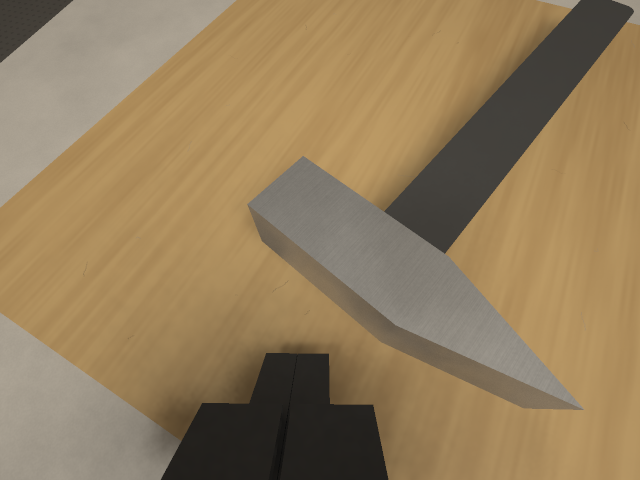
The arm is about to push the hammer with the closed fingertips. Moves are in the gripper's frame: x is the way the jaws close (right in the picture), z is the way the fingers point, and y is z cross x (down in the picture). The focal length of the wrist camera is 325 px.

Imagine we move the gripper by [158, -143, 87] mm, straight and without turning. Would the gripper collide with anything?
Yes.
